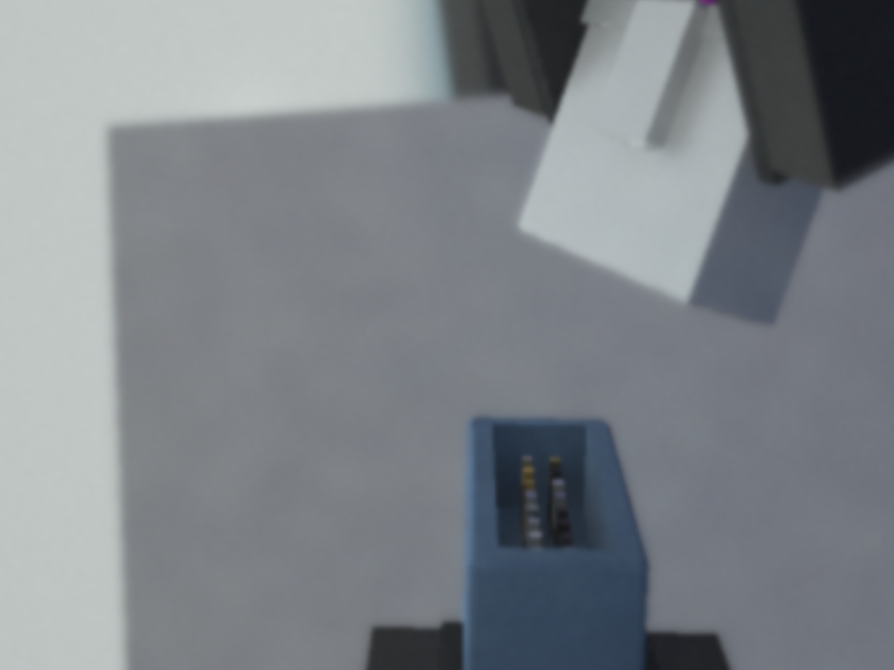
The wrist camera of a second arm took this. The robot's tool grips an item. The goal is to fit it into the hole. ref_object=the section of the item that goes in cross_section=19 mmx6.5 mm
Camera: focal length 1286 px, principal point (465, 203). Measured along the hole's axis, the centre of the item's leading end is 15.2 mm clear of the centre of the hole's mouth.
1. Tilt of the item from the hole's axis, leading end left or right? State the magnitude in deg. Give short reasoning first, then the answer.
Leading end at (633, 276)
10 mm back along its center line: (688, 122)
If it were straight, that would be at (641, 114)
The difference has a component of 49.5 px right
At about 16.66 px/mm, that's 49.5 / 16.66 = 3.0 mm
Its rear end leans asin(3.0 / 10) = 17° that way, so its leading end points left
Answer: 17° left
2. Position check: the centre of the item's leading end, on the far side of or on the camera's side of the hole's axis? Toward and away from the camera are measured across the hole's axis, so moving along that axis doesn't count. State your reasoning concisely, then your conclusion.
Leading end at (633, 276), hole at (547, 479)
Gap along the axis ≈ 15.2 mm
Pushed straight in, it lands at (622, 505)
Its miss has a component of 20.7 px towards the camera
Scale that way ≈ 6.48 px/mm
Offset = 20.7 / 6.48 = 3.2 mm
Answer: Camera's side
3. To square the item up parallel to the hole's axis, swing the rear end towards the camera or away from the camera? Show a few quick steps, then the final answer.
If it were straight, the item would be seen about 75° from end-on
It's seen about 87° from end-on
Its rear end leans 87 - 75 = 12° away from the camera, so its leading end points towards the camera
Answer: Towards
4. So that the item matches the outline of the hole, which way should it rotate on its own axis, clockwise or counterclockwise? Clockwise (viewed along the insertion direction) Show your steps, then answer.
Across its leading end, its midline runs from (592, 262) to (673, 288)
Matched to the hole, that would run from (583, 258) to (682, 293)
So it's rolled about 27° counterclockwise
Answer: Clockwise
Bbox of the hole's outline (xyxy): [492, 423, 616, 550]
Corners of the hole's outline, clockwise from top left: (492, 423), (587, 425), (616, 550), (497, 547)
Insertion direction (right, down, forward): [-0.02, 0.98, 0.21]
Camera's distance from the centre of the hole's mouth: 8.8 cm
